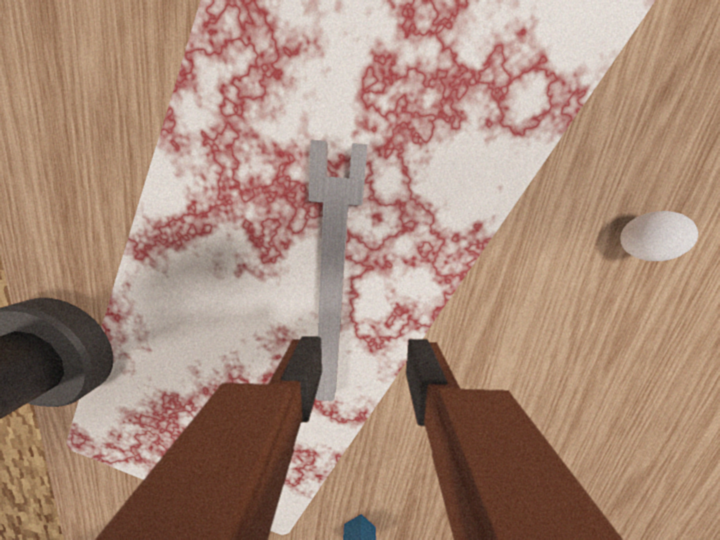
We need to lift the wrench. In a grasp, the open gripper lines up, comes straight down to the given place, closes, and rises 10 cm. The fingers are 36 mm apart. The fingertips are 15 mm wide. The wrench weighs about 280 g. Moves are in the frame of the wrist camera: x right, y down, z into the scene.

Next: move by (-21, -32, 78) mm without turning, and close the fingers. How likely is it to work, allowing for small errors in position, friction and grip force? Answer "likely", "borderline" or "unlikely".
likely
